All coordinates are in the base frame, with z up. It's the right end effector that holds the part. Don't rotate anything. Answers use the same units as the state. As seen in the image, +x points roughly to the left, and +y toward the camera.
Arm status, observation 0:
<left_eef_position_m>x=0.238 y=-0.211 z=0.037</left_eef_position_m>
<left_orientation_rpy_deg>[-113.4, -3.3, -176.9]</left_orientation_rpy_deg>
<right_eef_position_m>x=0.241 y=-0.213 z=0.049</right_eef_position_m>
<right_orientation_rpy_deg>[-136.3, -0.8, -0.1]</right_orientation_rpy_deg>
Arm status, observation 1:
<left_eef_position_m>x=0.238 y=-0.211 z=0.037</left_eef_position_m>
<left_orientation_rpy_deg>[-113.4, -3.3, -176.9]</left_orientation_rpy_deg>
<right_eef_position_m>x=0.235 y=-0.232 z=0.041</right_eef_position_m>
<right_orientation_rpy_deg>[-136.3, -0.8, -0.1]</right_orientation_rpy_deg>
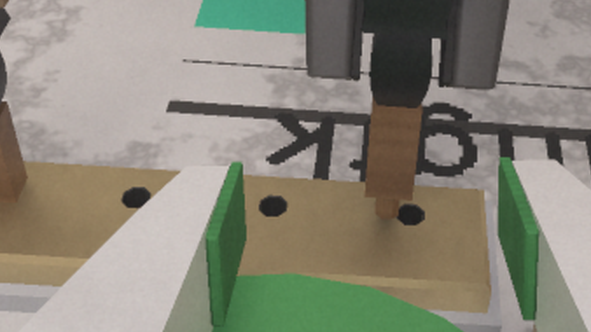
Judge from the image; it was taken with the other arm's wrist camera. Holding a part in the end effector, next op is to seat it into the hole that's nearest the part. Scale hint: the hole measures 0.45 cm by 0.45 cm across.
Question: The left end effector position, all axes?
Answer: x=0.238 y=-0.211 z=0.037
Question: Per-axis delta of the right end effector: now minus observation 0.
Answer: x=-0.006 y=-0.019 z=-0.008
